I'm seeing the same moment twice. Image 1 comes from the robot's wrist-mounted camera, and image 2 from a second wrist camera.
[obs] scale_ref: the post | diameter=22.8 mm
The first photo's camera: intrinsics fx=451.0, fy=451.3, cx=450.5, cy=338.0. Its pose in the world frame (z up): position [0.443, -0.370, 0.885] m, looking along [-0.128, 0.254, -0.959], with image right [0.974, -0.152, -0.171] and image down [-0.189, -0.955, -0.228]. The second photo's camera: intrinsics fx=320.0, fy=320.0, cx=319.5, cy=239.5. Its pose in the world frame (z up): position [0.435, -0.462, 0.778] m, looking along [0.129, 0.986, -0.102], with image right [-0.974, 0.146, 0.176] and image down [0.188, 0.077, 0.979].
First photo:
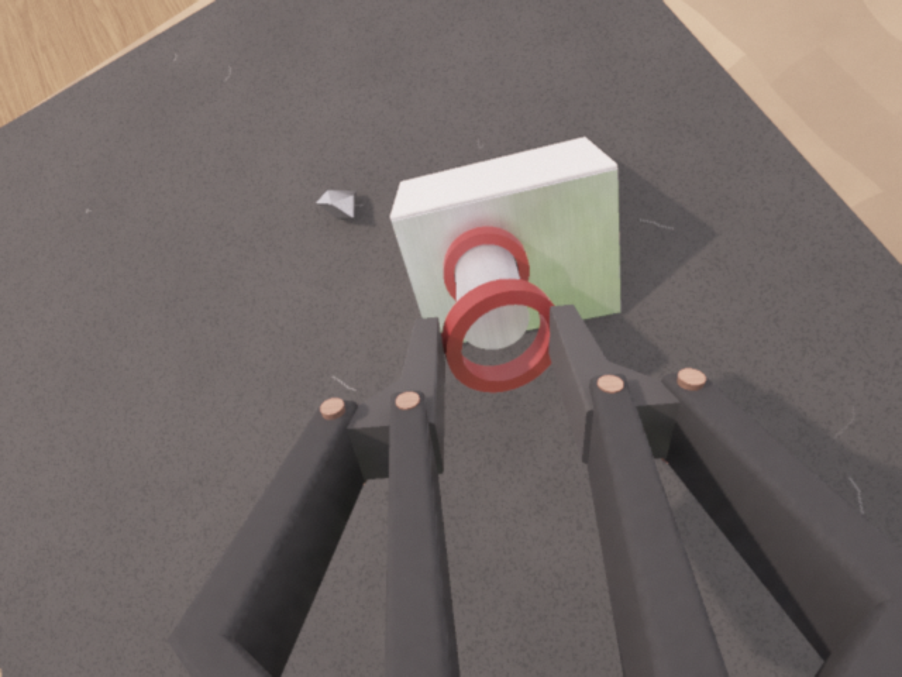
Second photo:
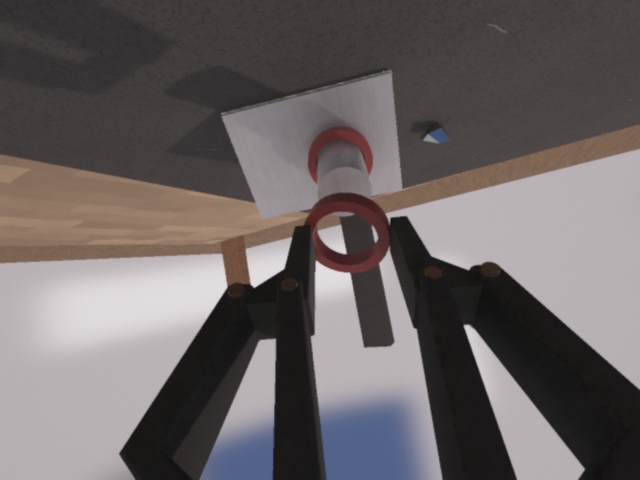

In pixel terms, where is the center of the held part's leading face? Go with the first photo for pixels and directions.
[498, 330]

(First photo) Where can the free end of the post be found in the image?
[493, 320]

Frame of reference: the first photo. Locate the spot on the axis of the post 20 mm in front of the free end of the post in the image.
[498, 359]

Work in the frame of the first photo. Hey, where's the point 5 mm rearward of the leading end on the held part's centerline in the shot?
[503, 340]

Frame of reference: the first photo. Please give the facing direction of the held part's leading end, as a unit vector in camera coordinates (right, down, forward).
[-0.22, -0.55, 0.81]

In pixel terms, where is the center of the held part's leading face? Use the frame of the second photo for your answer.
[347, 229]

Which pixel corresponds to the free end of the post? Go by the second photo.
[344, 192]

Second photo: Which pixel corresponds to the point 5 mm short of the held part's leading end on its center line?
[345, 236]

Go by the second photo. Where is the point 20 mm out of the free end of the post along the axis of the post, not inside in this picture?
[348, 218]

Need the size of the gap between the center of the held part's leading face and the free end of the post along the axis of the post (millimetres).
16.6 mm

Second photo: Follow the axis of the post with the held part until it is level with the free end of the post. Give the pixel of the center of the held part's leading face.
[344, 208]

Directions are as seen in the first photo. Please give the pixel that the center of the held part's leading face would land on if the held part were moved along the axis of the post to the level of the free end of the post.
[493, 300]

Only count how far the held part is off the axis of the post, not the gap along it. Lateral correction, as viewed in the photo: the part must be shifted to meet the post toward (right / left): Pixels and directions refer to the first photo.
Left

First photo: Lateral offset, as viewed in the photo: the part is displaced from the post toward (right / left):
Right

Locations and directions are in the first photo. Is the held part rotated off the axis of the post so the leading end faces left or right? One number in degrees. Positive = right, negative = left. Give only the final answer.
-12.2

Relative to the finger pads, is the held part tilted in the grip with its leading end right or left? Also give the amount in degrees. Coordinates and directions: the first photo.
Left, 12.3 degrees

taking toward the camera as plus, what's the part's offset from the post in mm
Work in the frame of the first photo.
+7.2 mm
